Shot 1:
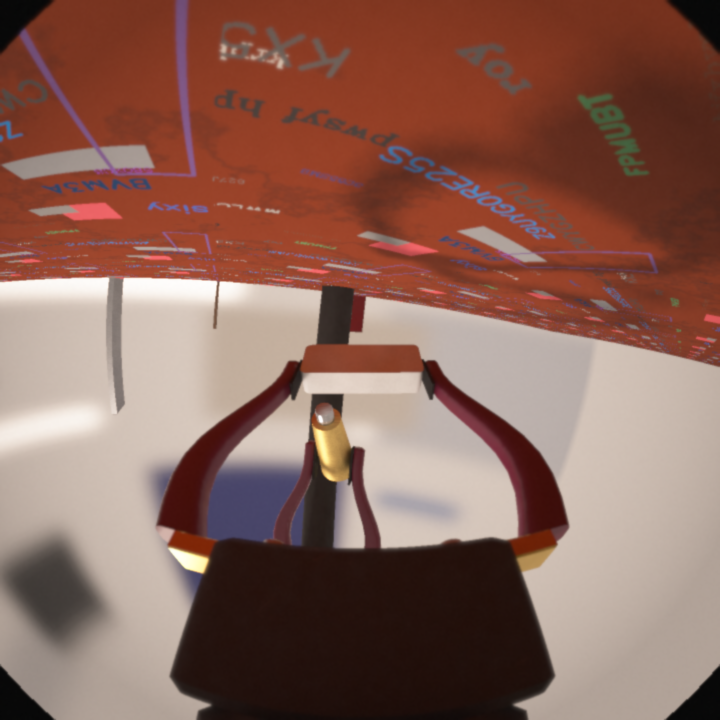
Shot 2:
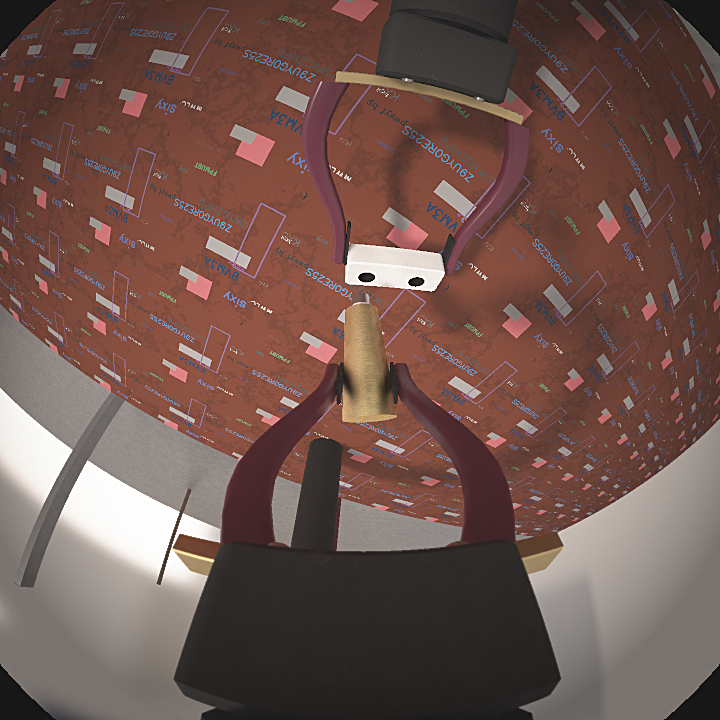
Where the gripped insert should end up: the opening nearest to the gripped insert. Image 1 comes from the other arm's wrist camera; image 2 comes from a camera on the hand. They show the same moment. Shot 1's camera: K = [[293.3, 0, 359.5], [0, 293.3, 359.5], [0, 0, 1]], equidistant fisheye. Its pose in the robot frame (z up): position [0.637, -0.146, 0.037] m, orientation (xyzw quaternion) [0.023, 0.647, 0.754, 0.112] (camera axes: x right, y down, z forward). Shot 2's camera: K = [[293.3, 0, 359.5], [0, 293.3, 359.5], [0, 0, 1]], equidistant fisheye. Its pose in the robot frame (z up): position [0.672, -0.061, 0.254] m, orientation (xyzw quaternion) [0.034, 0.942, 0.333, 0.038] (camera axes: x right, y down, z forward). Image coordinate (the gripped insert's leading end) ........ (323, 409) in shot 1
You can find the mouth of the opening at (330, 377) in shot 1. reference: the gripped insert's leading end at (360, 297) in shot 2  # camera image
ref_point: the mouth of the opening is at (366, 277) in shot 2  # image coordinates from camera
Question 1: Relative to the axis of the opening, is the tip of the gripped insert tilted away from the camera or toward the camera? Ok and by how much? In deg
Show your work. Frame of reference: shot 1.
Tip at (323, 409)
50 mm back along its center line: (335, 451)
If it were straight, that would be at (330, 453)
The difference has a component of 0.4 px away from the camera
At about 1.12 px/mm, that's 0.4 / 1.12 = 0.4 mm
Its tail end leans asin(0.4 / 50) = 0° that way
So: 0°
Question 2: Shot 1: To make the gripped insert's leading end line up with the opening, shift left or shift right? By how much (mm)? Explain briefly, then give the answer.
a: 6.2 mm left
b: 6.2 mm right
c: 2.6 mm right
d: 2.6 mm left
Tip at (323, 409), opening at (330, 377)
Gap along the axis ≈ 20.3 mm
Pushed straight in, it lands at (320, 385)
Its miss has a component of 10.8 px left
Scale that way ≈ 1.74 px/mm
Offset = 10.8 / 1.74 = 6.2 mm
So: b
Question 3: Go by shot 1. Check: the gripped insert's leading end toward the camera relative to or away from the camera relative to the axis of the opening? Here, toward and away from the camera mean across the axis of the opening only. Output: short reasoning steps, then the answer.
Shot 1: tip at (323, 409), opening at (330, 377)
Shot 2: tip at (360, 297), opening at (366, 277)
Let g be the gap along the axis, d the offset away from shot 1's camera, and s the offset to the right in shot 1
s ≈ -6.2 mm
In shot 1 it looks 19.1 mm out along the axis: 0.74 g - 0.67 d - 0.02 s = 19.1
In shot 2 it looks 11.7 mm out along the axis: 0.8 g + 0.56 d + 0.19 s = 11.7
Solving: g = 20.3 mm, d = -5.9 mm
So: toward
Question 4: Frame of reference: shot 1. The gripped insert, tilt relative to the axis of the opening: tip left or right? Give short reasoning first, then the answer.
Tip at (323, 409)
50 mm back along its center line: (335, 451)
If it were straight, that would be at (330, 453)
The difference has a component of 4.8 px right
At about 1.35 px/mm, that's 4.8 / 1.35 = 3.6 mm
Its tail end leans asin(3.6 / 50) = 4° that way, so its tip points left
So: left
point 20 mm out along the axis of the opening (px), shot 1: (332, 400)
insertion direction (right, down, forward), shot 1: [-0.01, -0.77, -0.63]
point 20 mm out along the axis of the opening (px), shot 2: (367, 303)
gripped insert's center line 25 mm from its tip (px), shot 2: (363, 335)
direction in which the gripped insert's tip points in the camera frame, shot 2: [-0.07, -0.94, 0.32]
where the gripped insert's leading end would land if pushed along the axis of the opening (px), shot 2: (360, 270)
